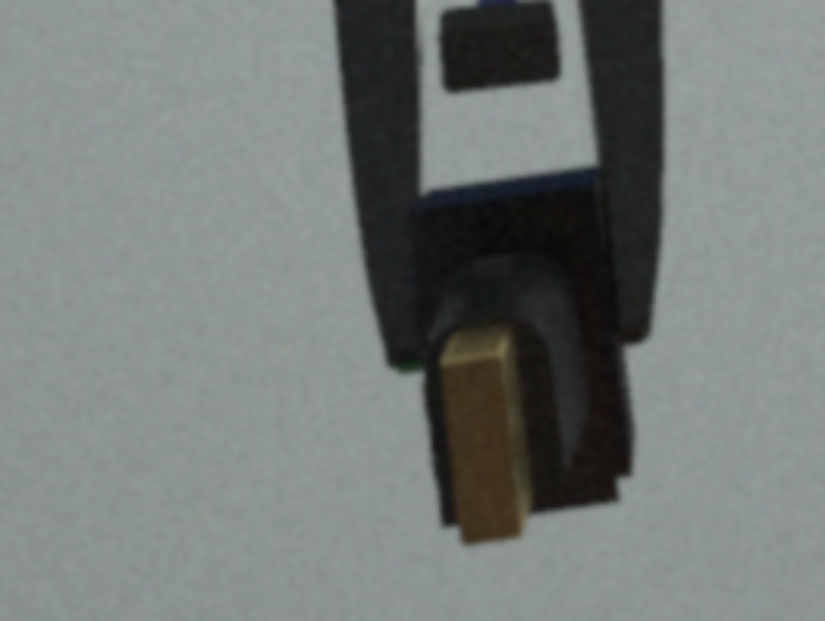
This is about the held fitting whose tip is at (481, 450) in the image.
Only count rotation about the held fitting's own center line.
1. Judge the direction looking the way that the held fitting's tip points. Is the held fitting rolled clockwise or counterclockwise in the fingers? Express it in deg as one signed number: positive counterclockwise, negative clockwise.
-4
